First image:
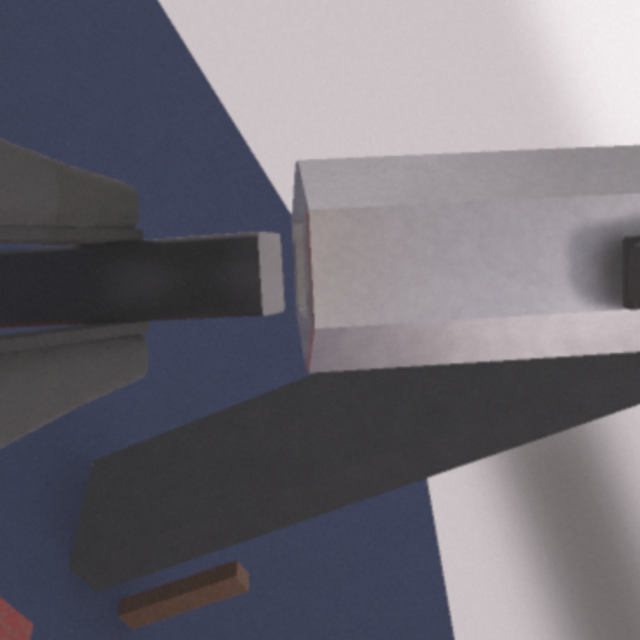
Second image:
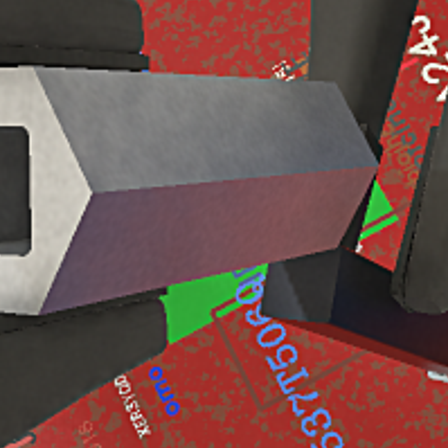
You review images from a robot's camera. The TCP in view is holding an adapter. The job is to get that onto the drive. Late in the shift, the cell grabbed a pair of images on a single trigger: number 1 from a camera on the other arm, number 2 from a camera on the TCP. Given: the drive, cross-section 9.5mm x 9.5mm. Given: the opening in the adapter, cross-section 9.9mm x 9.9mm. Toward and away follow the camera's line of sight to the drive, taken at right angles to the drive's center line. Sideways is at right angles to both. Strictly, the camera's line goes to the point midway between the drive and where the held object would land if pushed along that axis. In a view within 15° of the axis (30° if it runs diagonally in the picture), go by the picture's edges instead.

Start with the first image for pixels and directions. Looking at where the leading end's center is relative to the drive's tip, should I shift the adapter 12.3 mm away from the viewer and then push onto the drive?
Not yet. Swing the adapter's tail end 18° toward the viewer, pivoting on its leading end. Then make that move, and guide it straight on.
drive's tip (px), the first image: [271, 273]
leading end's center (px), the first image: [300, 267]
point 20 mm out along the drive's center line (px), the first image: [444, 262]
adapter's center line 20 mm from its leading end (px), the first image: [493, 256]
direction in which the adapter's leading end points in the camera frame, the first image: [-1.00, 0.06, -0.08]
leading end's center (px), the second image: [295, 164]
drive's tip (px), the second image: [300, 279]
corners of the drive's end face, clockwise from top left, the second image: [272, 237], [342, 243], [329, 324], [258, 315]
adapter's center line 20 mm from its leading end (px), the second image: [197, 172]
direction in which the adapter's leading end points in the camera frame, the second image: [0.46, -0.04, 0.88]
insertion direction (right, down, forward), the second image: [0.43, 0.27, 0.86]
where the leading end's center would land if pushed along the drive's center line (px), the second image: [320, 179]
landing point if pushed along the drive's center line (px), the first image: [239, 270]
